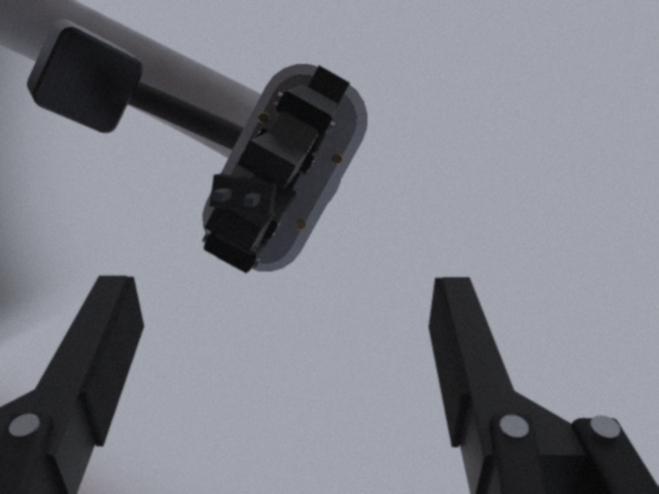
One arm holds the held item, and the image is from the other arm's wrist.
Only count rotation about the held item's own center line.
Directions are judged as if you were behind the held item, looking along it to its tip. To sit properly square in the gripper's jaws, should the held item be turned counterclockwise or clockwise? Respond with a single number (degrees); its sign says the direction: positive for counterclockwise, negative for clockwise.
19.4
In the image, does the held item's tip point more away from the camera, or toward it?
toward
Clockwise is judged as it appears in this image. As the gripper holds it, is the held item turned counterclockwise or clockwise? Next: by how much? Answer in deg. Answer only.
19.4° counterclockwise
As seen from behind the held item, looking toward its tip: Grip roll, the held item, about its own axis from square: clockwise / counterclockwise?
clockwise
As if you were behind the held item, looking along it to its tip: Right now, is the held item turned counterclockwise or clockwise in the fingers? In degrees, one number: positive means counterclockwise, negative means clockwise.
-19.4
